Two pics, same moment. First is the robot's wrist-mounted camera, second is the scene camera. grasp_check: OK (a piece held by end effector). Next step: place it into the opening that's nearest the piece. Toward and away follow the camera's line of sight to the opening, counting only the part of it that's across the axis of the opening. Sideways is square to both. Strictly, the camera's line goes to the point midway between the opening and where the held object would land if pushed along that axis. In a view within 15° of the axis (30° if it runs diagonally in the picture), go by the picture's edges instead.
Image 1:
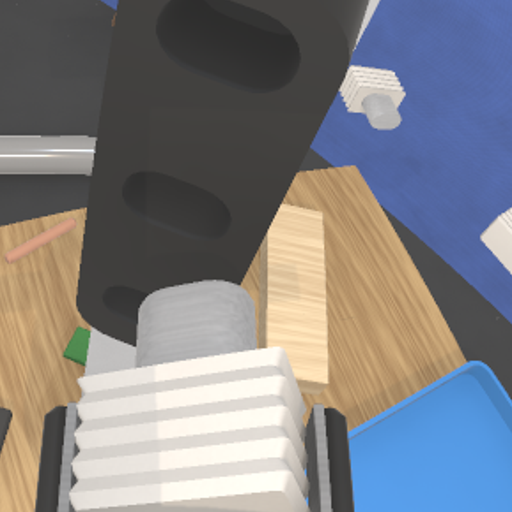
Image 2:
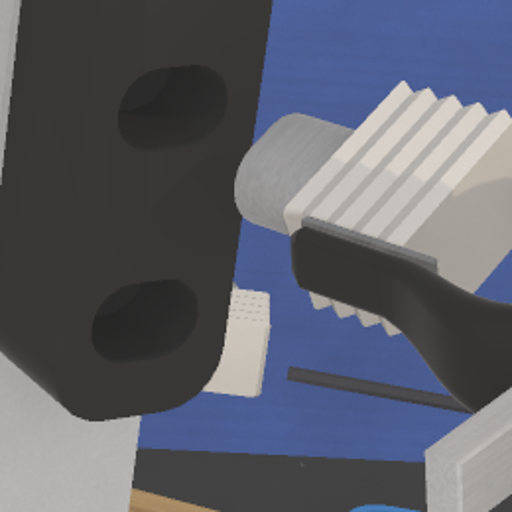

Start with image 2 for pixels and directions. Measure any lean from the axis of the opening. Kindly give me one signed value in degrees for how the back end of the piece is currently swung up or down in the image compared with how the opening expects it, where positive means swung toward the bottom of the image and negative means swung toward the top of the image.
-13°
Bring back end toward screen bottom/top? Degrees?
Toward screen bottom, 13°
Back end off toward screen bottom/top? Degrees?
Toward screen top, 13°
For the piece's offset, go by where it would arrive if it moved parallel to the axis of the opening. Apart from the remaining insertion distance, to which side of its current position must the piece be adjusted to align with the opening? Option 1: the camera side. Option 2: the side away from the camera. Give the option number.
1
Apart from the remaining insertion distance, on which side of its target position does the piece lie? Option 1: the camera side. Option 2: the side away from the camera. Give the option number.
2
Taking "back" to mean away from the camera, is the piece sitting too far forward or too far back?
too far back
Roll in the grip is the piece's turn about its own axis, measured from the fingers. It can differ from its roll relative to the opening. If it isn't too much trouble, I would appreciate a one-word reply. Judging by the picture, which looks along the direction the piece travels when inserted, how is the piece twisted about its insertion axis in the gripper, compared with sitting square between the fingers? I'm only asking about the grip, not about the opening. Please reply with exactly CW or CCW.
CCW
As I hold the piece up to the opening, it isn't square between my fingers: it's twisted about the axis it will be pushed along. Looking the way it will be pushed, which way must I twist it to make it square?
Clockwise
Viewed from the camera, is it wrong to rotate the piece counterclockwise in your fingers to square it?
Yes
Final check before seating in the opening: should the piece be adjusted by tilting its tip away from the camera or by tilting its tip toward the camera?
It should be adjusted by tilting its tip 12° away from the camera.
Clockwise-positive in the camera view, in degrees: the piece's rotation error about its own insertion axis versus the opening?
-30°
